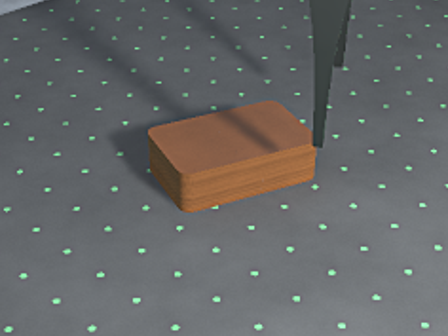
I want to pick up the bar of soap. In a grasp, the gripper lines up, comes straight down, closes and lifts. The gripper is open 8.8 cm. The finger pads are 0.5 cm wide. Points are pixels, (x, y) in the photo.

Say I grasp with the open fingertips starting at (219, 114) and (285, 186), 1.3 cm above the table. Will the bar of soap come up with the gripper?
Yes.
